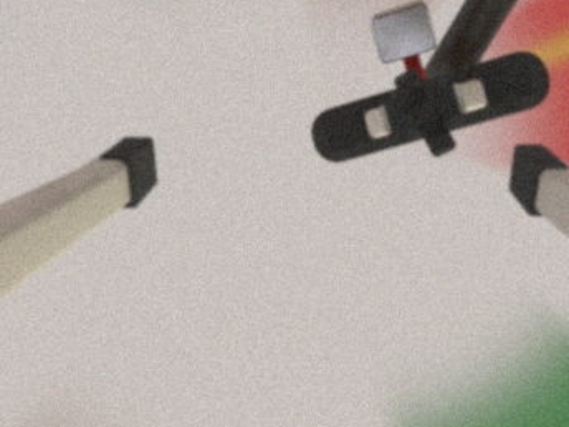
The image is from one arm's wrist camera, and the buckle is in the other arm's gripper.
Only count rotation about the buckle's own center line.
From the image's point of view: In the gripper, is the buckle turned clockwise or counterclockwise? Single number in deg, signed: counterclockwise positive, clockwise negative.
12
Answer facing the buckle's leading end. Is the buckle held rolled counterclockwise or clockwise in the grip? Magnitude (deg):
12 deg counterclockwise
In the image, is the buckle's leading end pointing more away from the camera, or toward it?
toward
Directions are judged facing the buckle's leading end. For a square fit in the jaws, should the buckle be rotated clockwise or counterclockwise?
clockwise
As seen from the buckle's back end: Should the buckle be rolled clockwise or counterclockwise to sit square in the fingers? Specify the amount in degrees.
12 deg counterclockwise
